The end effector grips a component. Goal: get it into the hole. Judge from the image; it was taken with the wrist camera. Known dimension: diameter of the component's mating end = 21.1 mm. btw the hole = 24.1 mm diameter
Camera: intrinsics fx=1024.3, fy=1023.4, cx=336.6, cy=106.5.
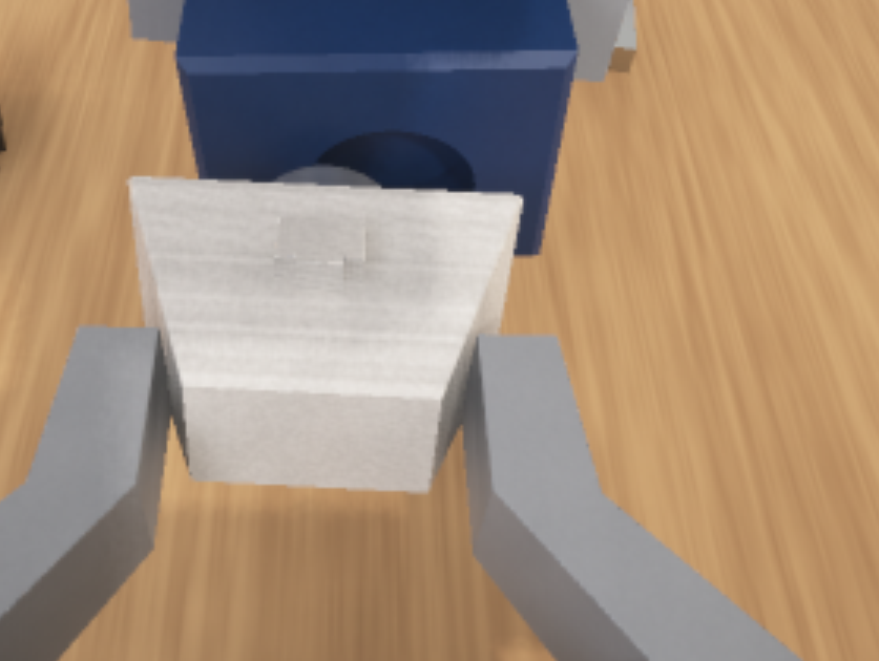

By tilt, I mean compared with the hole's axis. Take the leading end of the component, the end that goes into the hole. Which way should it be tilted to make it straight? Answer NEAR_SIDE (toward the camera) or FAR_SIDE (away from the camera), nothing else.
NEAR_SIDE

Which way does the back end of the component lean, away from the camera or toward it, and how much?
Toward the camera, 10 degrees.

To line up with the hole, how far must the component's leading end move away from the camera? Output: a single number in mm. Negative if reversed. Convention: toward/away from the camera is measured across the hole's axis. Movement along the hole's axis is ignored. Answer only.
-1.0

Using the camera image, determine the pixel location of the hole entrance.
(390, 188)

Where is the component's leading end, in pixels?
(326, 221)

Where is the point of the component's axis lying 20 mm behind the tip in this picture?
(318, 330)

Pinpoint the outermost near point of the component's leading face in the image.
(324, 165)

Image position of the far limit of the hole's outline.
(388, 238)

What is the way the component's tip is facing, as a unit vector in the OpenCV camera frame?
[0.04, -0.58, 0.81]

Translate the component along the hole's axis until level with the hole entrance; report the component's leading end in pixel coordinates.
(326, 193)

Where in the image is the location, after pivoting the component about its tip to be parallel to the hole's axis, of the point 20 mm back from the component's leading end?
(323, 347)
